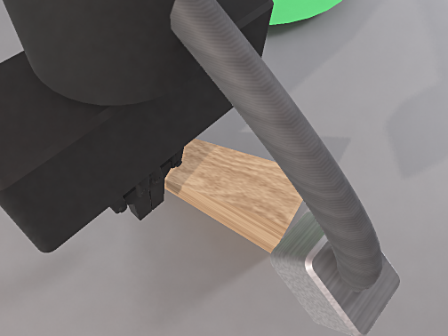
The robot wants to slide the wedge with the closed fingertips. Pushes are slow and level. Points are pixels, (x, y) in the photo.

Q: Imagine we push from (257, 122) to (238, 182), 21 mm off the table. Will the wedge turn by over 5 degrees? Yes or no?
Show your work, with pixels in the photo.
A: In the photo, it goes mostly down.
The center of mass is at (235, 188). Projected to the push's height, it's at (236, 184).
The push's line passes through the center of mass.
Pushing down, through the center of mass, slides it with almost no turn.
Answer: No
